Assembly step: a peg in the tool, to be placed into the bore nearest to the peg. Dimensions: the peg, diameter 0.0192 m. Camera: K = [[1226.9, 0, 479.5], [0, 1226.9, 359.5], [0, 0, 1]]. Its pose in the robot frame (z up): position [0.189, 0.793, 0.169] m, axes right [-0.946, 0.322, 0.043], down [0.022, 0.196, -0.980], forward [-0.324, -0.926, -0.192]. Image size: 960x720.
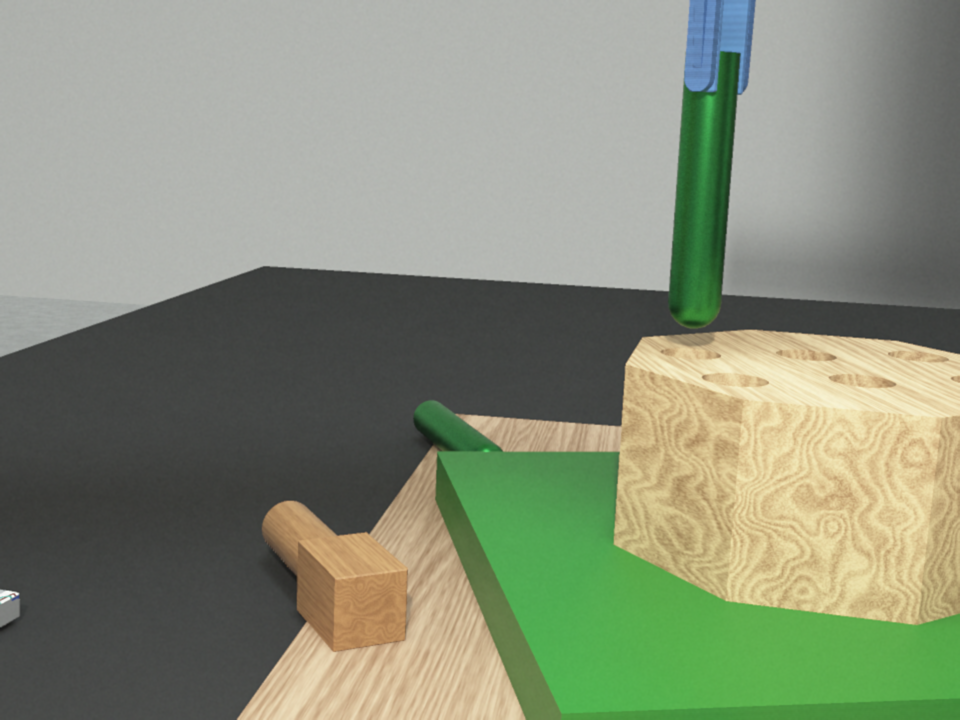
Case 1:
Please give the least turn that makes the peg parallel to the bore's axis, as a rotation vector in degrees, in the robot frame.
[0, 0, 0]
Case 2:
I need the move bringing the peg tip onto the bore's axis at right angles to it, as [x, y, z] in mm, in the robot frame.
[0.1, 0.3, 0.0]
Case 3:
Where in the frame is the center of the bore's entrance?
(690, 353)
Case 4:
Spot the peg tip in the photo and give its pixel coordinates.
(692, 327)
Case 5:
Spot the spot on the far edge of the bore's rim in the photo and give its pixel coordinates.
(691, 348)
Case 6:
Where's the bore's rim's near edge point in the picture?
(690, 359)
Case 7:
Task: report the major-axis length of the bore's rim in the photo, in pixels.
61
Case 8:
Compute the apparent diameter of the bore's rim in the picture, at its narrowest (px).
11
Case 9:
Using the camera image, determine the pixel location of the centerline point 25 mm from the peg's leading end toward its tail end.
(697, 259)
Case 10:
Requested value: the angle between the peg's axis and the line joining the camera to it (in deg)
81
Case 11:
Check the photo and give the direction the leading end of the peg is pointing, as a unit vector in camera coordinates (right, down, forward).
[-0.04, 0.98, 0.19]
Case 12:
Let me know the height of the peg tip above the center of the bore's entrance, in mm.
9.6
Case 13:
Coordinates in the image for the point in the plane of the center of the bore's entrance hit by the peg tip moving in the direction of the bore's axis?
(690, 353)
